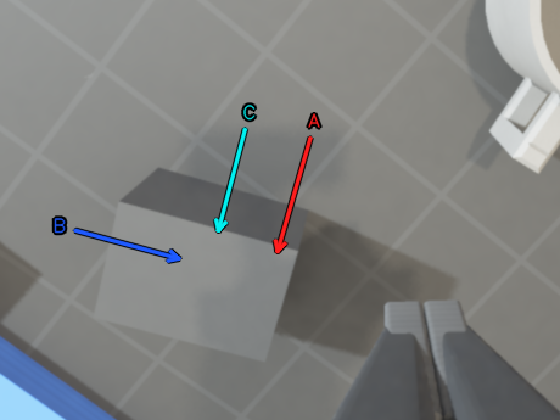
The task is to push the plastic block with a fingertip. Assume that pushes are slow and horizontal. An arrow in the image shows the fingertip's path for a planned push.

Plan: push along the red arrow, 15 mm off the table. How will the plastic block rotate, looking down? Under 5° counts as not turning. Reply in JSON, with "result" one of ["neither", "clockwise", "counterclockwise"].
{"result": "clockwise"}
